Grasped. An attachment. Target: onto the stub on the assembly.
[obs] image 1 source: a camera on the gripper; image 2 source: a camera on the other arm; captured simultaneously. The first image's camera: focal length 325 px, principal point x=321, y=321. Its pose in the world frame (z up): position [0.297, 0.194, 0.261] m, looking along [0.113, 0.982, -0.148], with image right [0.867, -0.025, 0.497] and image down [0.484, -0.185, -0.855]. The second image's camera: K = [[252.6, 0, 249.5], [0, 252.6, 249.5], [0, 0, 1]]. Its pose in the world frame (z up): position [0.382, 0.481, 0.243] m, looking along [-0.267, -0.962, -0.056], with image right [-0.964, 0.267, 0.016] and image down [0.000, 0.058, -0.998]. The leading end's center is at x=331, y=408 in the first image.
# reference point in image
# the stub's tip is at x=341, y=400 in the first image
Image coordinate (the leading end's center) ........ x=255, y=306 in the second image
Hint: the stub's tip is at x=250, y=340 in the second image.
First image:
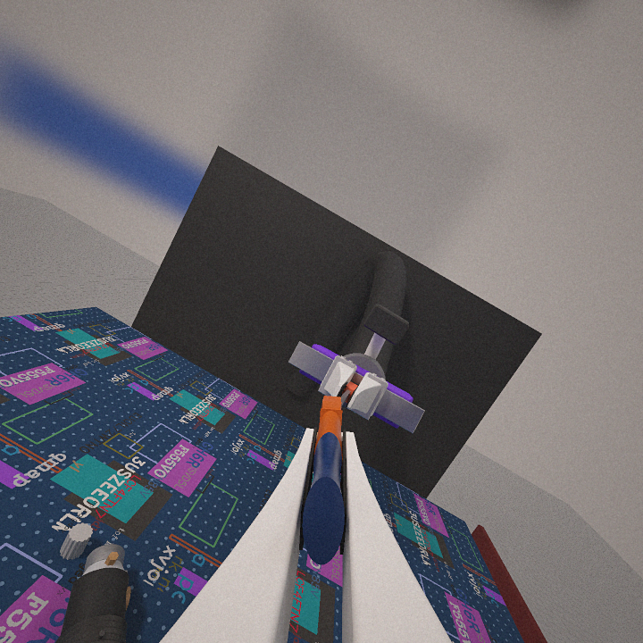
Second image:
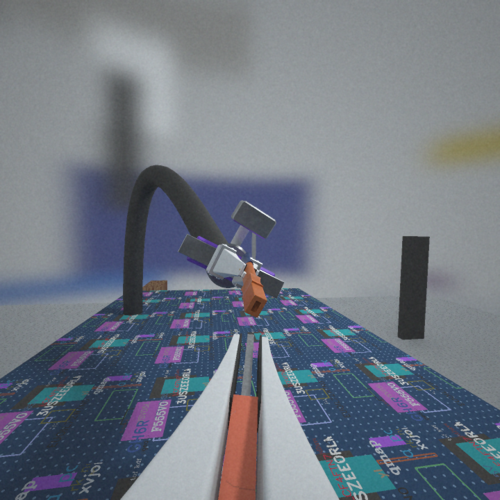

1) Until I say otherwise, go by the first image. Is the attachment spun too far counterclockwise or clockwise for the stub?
Counterclockwise

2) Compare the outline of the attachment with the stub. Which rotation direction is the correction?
Clockwise

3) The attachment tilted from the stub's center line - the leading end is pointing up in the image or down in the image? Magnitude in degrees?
3 degrees up

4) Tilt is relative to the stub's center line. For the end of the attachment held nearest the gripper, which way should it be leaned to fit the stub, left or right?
left

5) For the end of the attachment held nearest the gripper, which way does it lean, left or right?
right

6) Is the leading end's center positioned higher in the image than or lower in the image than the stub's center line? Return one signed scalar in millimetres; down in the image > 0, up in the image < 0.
-0.6

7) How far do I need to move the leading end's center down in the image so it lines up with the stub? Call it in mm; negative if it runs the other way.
0.6

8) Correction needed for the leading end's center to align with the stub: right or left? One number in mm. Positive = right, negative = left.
1.4

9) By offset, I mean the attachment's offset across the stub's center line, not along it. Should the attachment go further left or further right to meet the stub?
right

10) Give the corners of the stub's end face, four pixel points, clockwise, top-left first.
x=342, y=394, x=346, y=397, x=341, y=406, x=337, y=404

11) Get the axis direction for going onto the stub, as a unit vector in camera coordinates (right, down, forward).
[0.17, 0.11, 0.98]

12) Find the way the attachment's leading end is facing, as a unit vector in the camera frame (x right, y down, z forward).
[0.05, 0.06, 1.00]

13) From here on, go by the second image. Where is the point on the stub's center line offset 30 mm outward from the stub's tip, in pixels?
x=252, y=310

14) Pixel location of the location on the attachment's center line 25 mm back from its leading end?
x=252, y=289

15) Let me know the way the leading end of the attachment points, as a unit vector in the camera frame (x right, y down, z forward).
[0.08, 0.23, -0.97]

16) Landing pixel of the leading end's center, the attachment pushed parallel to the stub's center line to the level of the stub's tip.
x=253, y=341

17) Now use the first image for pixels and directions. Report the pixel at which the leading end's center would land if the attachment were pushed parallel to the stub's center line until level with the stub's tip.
x=339, y=399

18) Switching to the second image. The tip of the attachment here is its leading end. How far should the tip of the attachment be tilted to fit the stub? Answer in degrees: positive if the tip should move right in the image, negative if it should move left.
-8°

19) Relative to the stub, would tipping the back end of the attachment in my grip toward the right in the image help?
Yes
